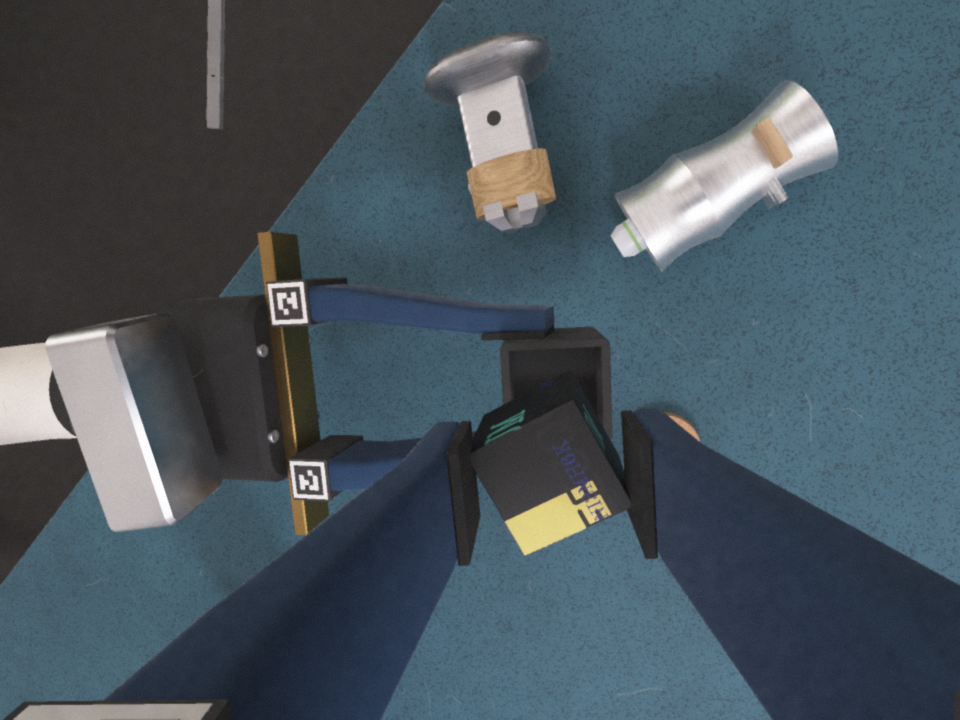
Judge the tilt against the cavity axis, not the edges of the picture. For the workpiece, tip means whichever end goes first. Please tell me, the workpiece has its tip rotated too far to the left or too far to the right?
Too far to the right.

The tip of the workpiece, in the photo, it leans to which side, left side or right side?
right

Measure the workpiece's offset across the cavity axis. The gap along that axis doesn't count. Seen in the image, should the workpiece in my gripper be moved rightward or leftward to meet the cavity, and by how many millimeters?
Rightward, 2.7 mm

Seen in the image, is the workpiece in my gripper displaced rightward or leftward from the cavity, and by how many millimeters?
Leftward, 2.7 mm

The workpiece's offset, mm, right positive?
-2.7 mm

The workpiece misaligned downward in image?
Yes

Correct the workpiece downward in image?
No

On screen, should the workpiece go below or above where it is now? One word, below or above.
above

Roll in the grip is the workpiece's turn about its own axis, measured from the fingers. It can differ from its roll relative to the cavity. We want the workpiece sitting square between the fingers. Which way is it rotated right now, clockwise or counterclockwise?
Right now it's rotated counterclockwise, by 25°.

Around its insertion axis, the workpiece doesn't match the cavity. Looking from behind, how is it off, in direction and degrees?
Counter-clockwise by 26°

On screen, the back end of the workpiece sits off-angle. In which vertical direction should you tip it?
Up
